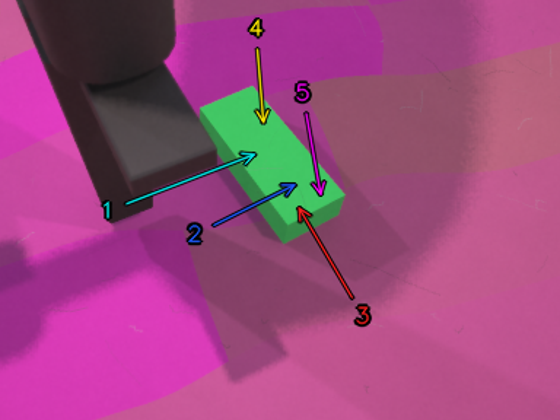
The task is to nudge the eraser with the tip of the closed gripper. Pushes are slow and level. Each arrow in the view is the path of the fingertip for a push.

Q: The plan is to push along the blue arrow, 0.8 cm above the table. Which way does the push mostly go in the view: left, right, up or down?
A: right

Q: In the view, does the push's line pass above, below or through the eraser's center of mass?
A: Below it

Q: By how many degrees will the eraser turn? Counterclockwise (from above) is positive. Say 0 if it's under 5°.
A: 33
